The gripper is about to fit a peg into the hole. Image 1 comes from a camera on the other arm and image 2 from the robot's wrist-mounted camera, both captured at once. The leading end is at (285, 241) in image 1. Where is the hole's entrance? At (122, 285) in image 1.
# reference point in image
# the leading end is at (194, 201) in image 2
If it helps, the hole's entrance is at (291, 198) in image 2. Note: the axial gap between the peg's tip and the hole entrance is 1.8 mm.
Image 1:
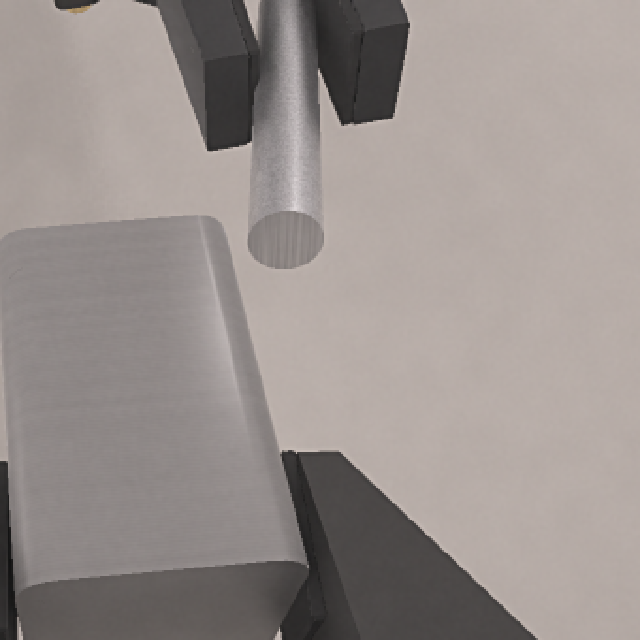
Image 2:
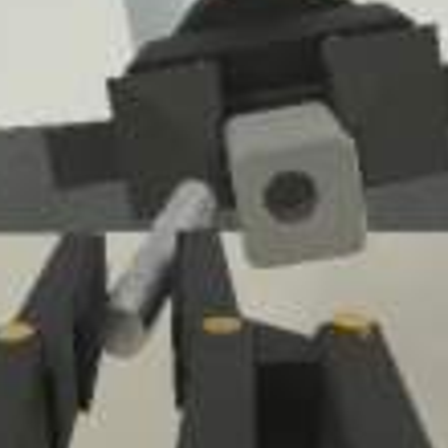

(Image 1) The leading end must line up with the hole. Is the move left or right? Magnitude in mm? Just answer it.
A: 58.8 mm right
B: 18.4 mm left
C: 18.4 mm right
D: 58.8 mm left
B
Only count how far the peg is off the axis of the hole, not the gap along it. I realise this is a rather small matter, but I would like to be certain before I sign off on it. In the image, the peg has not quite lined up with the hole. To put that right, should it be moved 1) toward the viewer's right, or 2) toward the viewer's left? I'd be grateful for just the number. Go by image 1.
2
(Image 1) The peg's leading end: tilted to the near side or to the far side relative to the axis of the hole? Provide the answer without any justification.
near side
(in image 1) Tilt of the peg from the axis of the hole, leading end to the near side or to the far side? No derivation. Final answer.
near side
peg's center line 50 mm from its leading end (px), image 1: (286, 13)
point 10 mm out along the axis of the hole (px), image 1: (112, 221)
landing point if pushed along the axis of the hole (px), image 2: (194, 199)
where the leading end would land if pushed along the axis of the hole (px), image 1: (289, 252)
